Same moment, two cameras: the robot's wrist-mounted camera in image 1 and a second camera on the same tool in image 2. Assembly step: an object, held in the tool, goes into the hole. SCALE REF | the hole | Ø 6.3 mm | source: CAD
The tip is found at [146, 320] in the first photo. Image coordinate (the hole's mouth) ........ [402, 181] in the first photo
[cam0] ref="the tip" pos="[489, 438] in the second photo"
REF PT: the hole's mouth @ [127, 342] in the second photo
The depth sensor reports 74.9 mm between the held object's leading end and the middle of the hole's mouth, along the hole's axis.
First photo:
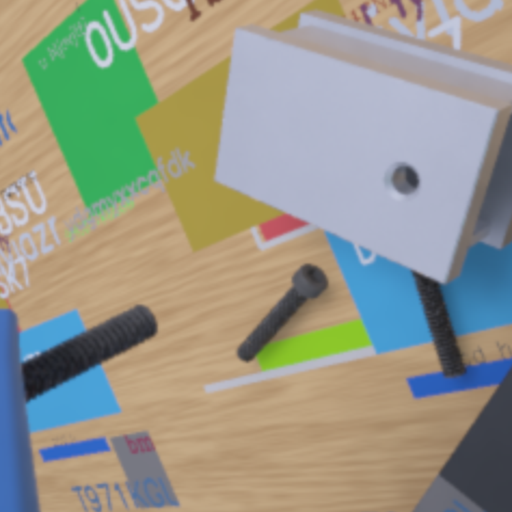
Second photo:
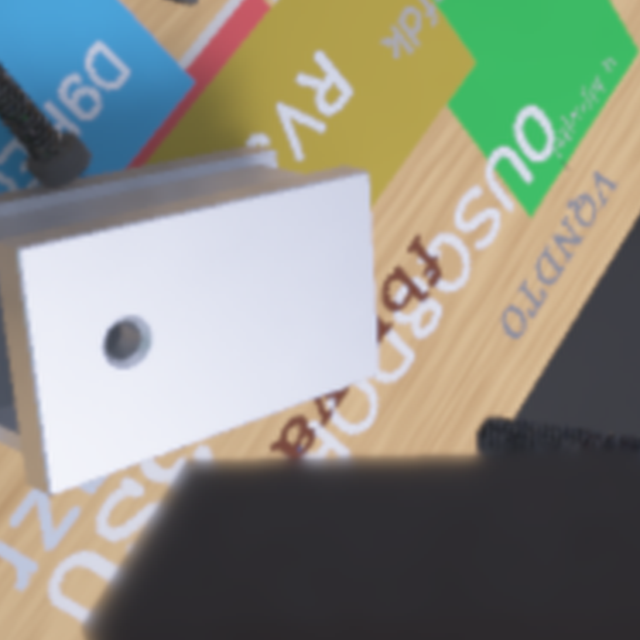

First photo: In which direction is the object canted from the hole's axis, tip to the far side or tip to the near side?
Near side
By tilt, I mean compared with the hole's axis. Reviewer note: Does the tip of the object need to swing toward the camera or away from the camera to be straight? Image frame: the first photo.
The tip needs to swing 8° away from the camera.
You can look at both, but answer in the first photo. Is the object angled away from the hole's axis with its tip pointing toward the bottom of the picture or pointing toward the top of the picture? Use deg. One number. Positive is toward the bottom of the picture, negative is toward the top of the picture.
-1
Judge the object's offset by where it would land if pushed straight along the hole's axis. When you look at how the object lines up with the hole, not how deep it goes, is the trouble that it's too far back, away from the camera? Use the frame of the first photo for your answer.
Yes
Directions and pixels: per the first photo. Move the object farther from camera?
No
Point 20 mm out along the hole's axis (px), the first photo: [348, 207]
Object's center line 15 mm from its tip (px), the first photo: [71, 358]
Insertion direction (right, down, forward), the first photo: [0.72, -0.33, 0.61]
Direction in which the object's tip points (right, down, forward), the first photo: [0.78, -0.38, 0.50]
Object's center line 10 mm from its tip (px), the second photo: [554, 449]
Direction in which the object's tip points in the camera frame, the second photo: [-0.85, -0.07, 0.52]
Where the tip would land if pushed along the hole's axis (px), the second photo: [130, 312]
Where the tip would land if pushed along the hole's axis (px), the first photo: [392, 199]
